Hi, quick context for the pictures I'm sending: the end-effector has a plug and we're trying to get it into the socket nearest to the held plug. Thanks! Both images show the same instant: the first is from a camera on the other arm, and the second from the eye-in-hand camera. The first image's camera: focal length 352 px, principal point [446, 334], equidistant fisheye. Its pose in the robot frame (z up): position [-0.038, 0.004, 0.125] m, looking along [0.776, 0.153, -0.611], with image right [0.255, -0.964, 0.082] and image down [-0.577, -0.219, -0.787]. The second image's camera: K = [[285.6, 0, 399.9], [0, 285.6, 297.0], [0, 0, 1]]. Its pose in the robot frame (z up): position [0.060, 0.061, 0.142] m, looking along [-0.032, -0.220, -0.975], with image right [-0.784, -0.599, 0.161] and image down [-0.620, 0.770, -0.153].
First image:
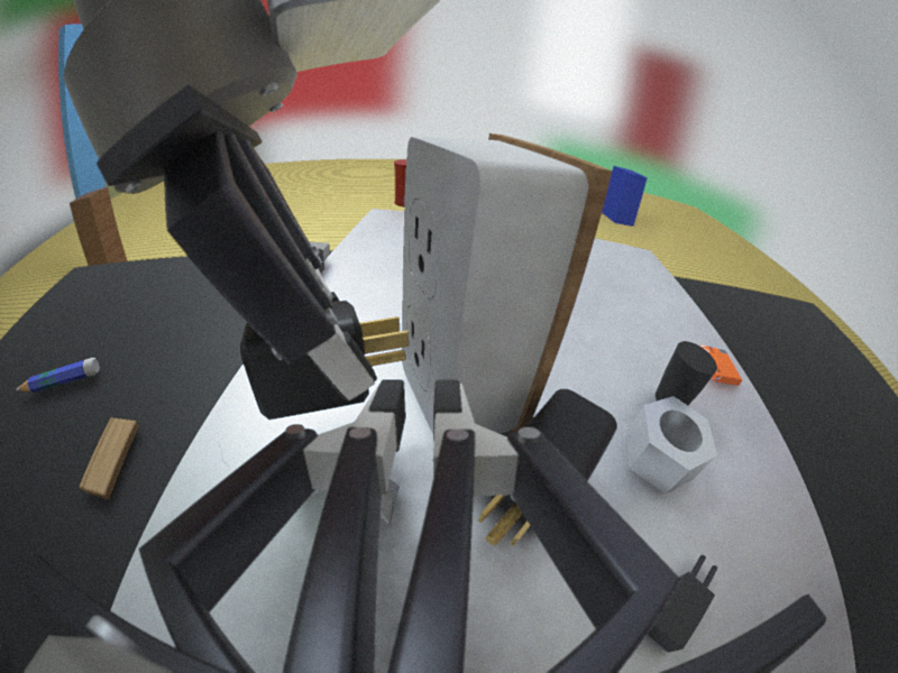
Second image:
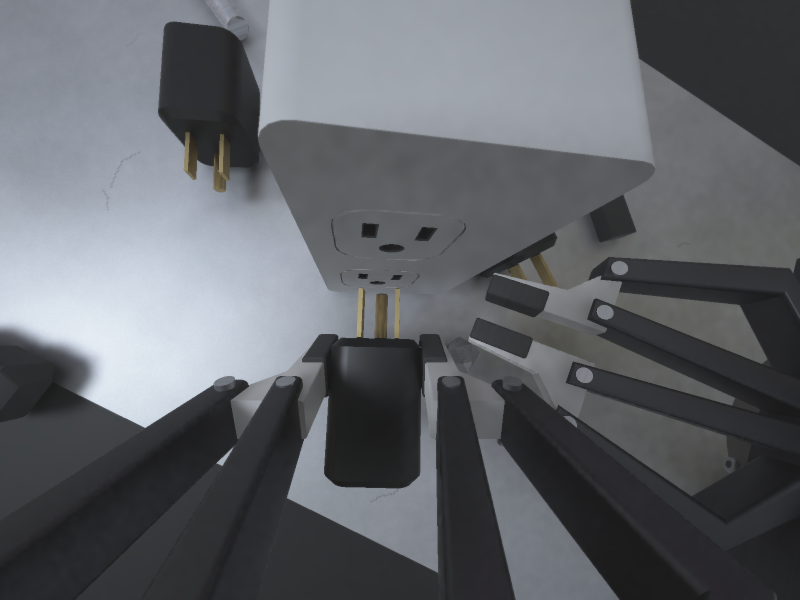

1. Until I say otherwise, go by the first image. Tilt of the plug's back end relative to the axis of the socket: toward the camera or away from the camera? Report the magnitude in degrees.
Away, 1°
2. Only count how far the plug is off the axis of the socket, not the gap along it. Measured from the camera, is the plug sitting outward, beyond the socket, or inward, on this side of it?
Inward
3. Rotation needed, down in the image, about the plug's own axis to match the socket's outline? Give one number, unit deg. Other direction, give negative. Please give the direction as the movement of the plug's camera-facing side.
9
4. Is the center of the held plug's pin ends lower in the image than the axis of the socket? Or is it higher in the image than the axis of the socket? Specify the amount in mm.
Higher, 4 mm
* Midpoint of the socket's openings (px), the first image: [417, 348]
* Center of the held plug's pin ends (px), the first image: [404, 342]
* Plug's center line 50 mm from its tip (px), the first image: [278, 364]
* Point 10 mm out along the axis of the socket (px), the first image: [393, 353]
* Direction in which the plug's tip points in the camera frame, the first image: [0.93, -0.16, 0.33]
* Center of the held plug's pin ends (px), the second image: [381, 291]
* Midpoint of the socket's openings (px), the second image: [378, 279]
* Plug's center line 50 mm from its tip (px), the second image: [376, 433]
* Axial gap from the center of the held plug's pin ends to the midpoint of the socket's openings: 6 mm
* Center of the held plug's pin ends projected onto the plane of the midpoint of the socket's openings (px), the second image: [381, 276]
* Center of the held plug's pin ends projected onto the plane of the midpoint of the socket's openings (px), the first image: [418, 339]
